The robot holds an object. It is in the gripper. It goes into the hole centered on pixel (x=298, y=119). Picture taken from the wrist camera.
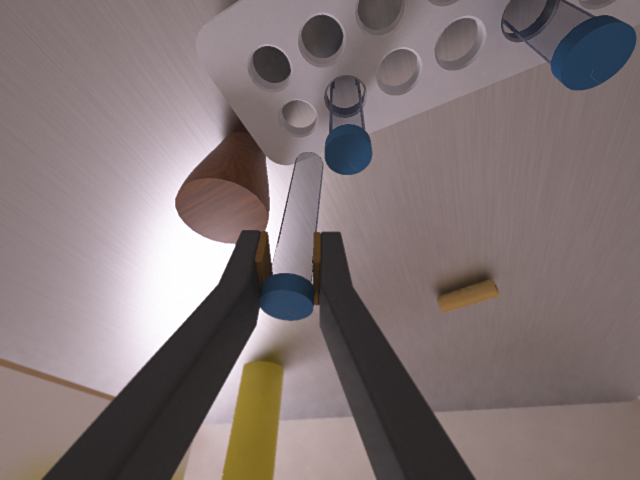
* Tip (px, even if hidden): (309, 163)
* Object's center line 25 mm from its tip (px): (304, 196)
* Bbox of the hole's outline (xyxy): [280, 101, 316, 135]
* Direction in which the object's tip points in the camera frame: [0.06, -0.71, 0.70]
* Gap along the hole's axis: 12 mm
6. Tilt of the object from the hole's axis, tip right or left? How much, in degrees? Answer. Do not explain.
Right, 2°
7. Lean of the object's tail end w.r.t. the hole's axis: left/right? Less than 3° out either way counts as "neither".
neither
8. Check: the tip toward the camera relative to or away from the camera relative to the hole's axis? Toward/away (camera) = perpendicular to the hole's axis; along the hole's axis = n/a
Away
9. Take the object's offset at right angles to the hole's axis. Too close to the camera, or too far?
Too far.
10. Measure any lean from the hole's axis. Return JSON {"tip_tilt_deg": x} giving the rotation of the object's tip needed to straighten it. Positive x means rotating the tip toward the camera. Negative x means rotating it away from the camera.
{"tip_tilt_deg": 3}
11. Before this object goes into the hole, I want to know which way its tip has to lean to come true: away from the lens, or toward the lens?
Toward the lens
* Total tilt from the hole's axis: 4°
